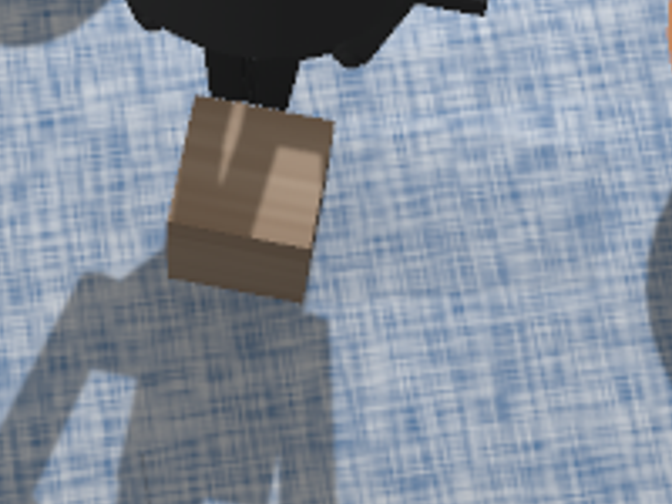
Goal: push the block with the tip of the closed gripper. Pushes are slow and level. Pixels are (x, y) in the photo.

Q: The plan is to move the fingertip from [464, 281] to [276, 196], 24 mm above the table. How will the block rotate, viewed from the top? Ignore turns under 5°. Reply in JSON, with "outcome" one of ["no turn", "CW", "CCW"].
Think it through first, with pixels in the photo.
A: In the photo, it goes mostly left.
The center of mass is at [249, 200]. Projected to the push's height, it's at [250, 188].
The push's line passes through the center of mass.
Pushing left, through the center of mass, slides it with almost no turn.
Answer: {"outcome": "no turn"}
